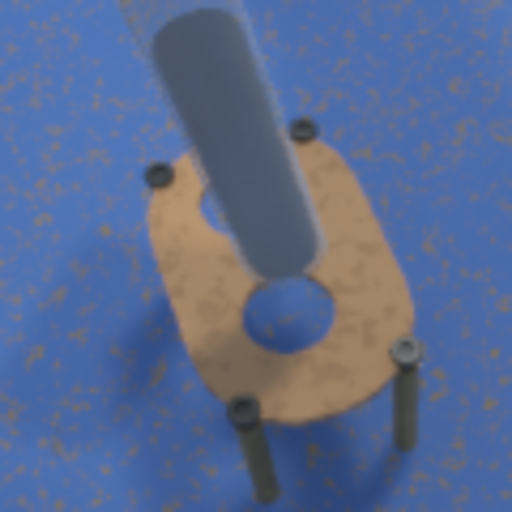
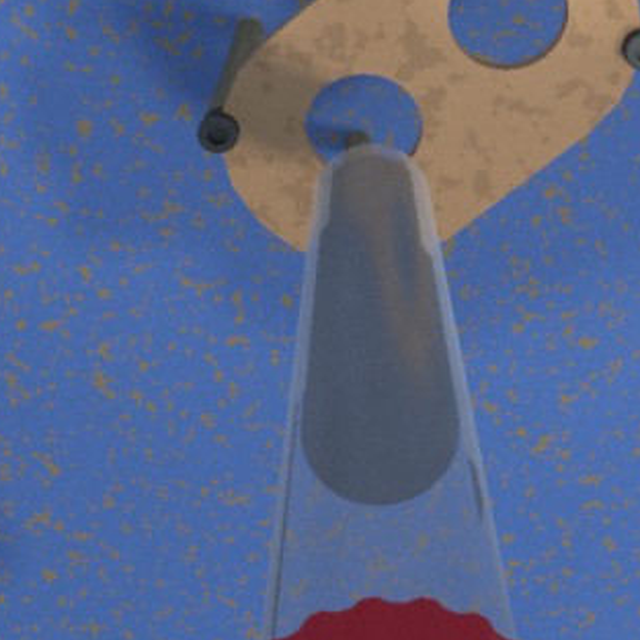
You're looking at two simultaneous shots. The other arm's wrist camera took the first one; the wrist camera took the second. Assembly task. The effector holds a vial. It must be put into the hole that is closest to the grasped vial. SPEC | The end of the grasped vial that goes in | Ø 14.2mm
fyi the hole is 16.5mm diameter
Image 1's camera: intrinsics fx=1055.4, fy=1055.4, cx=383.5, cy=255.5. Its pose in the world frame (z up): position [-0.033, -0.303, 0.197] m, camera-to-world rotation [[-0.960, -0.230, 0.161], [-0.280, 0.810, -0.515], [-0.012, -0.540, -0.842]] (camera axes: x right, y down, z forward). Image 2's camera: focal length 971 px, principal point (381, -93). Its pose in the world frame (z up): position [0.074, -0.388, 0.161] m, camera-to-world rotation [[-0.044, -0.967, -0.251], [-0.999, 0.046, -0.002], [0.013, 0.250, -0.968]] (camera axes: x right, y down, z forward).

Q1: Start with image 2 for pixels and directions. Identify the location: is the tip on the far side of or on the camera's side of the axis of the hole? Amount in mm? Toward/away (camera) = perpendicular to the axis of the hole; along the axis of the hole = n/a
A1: 1 mm to the far side

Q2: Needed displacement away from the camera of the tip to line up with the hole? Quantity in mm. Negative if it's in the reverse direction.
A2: -1
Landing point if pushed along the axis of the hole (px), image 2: (370, 131)
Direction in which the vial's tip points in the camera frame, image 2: [-0.02, -0.09, 1.00]
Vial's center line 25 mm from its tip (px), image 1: (242, 151)
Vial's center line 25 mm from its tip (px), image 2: (375, 295)
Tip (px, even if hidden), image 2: (371, 197)

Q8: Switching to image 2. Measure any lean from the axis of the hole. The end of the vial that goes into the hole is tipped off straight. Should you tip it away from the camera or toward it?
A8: toward

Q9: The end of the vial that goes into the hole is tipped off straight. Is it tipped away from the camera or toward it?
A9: away
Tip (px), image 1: (284, 254)
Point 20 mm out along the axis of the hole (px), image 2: (362, 206)
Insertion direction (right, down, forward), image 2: [-0.01, -0.25, 0.97]
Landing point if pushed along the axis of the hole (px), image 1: (293, 307)
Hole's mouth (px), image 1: (288, 311)

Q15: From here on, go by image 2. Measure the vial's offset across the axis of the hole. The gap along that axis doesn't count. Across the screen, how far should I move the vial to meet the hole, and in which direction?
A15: 1 mm to the left

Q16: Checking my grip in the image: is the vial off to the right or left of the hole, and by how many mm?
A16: Right, 1 mm
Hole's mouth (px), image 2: (363, 128)
